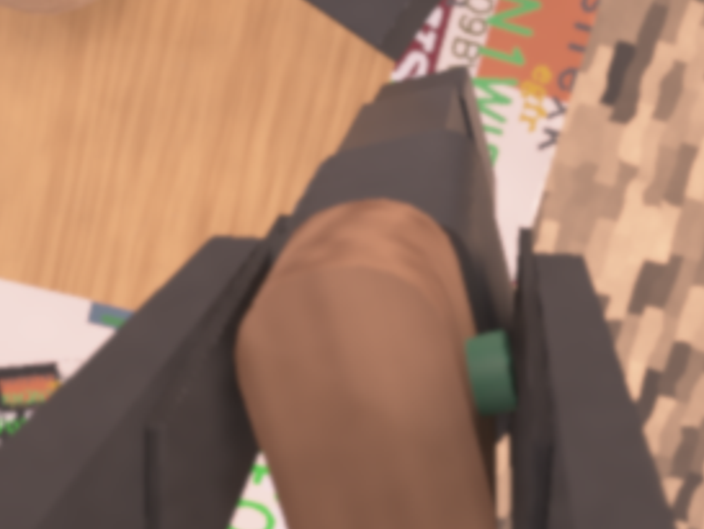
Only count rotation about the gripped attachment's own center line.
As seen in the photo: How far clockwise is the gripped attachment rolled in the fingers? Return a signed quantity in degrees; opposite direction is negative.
-17
